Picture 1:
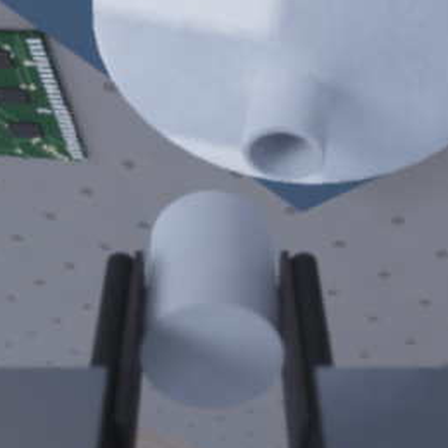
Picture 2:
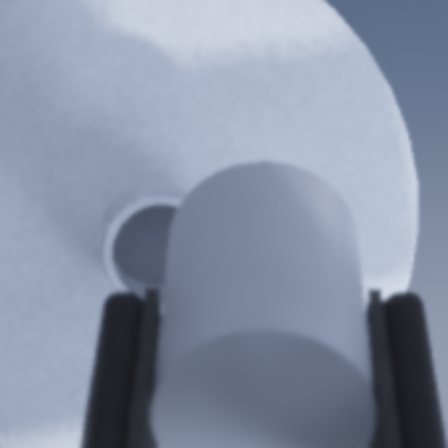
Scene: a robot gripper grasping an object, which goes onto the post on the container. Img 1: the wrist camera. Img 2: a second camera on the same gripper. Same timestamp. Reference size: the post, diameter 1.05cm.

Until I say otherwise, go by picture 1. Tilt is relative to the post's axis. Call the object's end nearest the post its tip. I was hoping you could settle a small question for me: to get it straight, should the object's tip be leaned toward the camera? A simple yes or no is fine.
Yes
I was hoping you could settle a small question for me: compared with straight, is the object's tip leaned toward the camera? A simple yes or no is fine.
No
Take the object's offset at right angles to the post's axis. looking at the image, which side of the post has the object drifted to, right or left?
left
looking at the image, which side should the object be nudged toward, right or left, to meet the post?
right
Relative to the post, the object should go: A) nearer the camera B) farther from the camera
A
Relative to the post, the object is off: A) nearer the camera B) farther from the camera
B
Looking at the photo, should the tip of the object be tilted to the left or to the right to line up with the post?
To the right.
